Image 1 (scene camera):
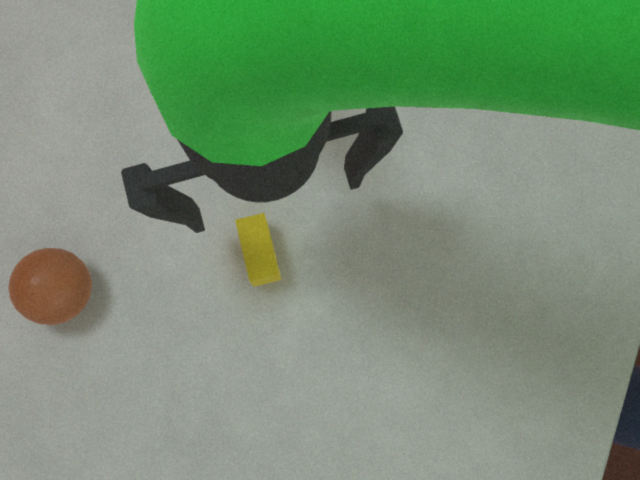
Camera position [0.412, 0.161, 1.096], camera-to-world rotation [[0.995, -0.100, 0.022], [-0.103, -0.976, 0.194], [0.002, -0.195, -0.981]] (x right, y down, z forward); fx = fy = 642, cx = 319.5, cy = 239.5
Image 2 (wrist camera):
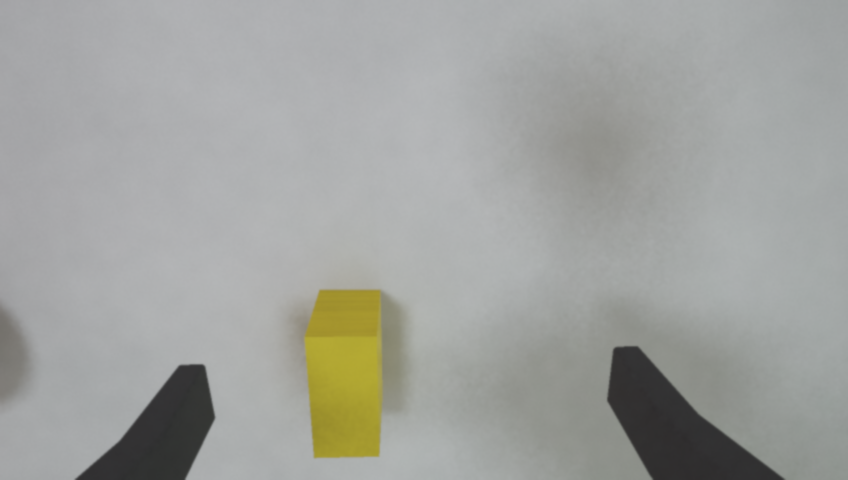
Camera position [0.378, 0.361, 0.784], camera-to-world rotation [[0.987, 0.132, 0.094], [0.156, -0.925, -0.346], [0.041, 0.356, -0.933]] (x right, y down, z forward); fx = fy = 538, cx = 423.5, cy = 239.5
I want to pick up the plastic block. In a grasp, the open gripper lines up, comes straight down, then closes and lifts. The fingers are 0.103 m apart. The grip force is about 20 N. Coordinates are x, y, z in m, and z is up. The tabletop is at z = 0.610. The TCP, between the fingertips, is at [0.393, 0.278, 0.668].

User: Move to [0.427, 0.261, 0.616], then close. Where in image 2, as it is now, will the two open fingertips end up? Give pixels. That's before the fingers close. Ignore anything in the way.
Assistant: [350, 353] and [631, 342]

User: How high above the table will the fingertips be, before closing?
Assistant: 0.006 m

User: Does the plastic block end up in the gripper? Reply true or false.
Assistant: false
